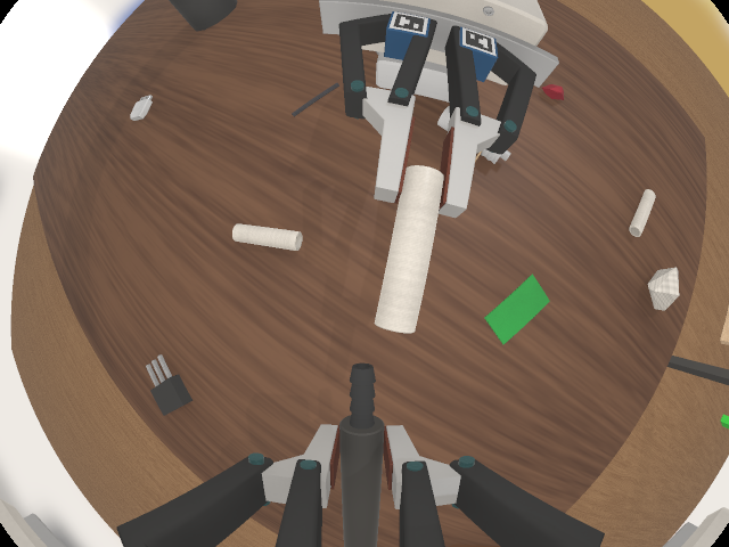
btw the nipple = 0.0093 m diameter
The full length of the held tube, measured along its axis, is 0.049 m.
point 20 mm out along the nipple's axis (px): (363, 309)
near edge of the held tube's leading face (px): (395, 332)
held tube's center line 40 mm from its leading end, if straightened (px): (395, 198)
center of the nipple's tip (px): (362, 366)
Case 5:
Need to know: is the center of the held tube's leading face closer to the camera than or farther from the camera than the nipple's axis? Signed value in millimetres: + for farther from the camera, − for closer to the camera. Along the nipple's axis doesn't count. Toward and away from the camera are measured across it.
-9
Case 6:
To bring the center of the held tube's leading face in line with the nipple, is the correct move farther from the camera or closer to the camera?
farther
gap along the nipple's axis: 16 mm
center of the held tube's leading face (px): (394, 327)
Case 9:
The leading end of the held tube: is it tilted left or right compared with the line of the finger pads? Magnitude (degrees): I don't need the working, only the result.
0 degrees
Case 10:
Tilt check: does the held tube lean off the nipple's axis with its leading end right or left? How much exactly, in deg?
left, 11 degrees
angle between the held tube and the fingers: 5 degrees
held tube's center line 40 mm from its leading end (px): (419, 200)
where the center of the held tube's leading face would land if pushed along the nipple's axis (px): (392, 375)
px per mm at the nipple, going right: 2.9
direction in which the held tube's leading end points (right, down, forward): [-0.20, 0.98, 0.01]
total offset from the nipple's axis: 13 mm
